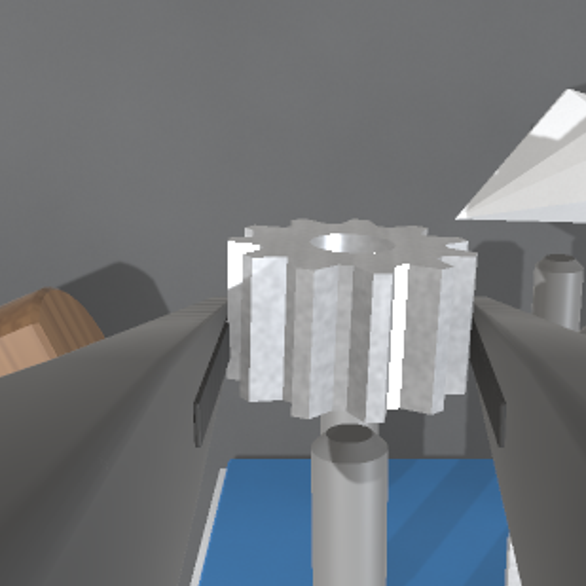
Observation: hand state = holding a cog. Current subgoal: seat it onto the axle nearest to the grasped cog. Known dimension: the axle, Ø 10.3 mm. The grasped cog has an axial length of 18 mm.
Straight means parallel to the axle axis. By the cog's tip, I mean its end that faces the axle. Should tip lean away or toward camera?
away
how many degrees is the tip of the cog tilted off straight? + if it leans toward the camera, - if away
+2°
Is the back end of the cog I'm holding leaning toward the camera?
No.
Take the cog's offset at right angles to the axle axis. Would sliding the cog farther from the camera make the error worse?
No
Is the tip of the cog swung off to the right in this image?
No.
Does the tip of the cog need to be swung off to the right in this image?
Yes.
